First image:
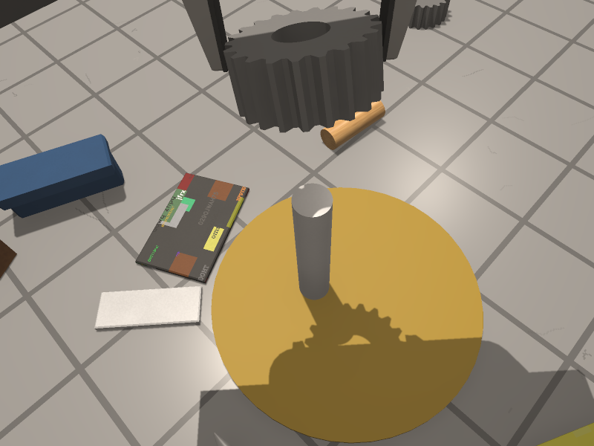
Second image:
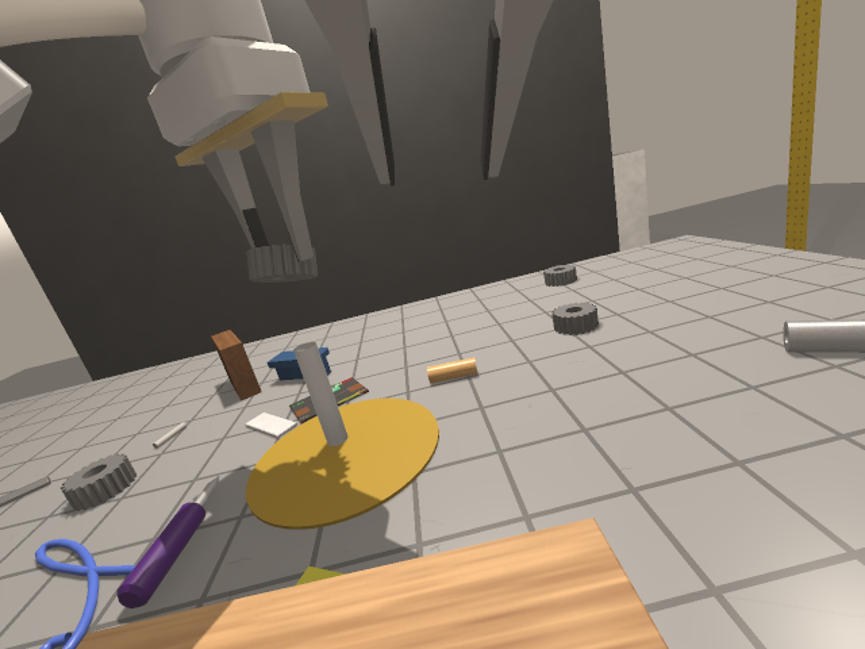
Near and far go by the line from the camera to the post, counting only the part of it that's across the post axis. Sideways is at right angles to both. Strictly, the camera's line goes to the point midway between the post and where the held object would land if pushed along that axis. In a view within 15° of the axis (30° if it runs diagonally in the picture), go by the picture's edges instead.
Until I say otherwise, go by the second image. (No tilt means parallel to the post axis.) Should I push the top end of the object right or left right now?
Left
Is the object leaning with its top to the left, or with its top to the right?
Top to the right
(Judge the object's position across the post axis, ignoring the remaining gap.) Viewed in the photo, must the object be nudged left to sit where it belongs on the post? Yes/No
Yes
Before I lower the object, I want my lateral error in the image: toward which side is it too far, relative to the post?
The right.
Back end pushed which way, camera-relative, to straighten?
Toward the camera.
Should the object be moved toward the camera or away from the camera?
toward the camera
